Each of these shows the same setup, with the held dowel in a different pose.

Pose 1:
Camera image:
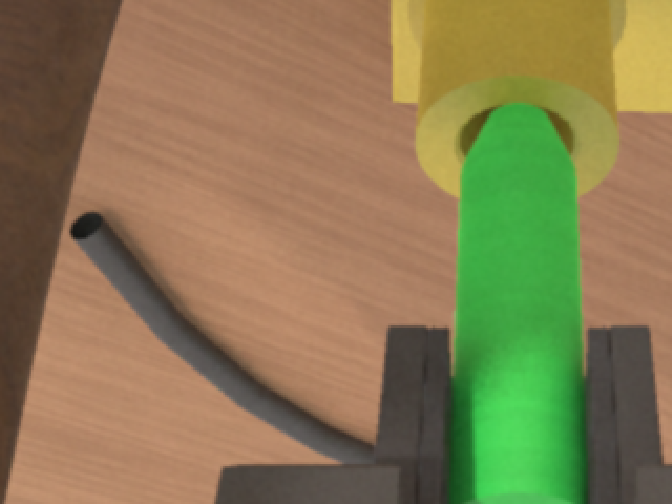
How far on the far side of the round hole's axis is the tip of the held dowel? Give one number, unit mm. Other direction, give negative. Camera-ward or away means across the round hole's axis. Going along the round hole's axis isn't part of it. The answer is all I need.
-4

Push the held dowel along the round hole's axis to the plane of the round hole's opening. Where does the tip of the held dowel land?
(518, 123)

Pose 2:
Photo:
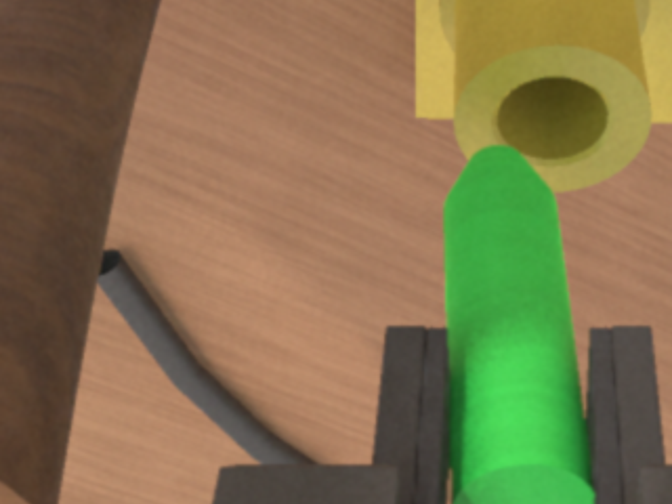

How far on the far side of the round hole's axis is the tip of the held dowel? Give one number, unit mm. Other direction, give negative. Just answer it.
1

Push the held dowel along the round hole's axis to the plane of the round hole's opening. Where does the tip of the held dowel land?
(495, 133)

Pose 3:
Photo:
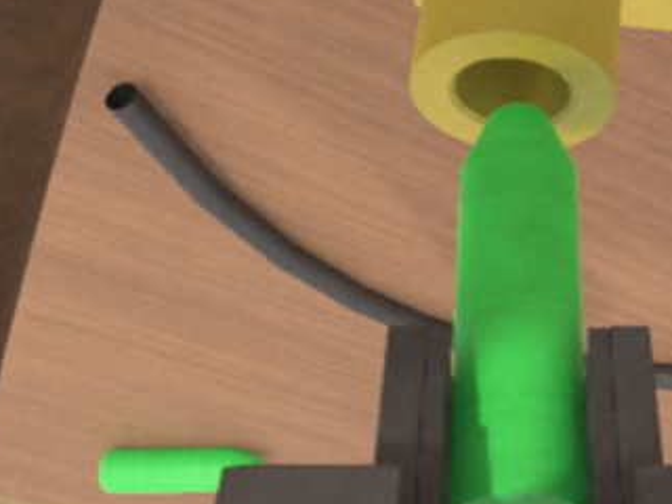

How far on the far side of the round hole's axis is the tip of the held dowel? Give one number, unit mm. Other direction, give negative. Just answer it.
1

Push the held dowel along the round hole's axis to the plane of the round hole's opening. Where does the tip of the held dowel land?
(520, 103)
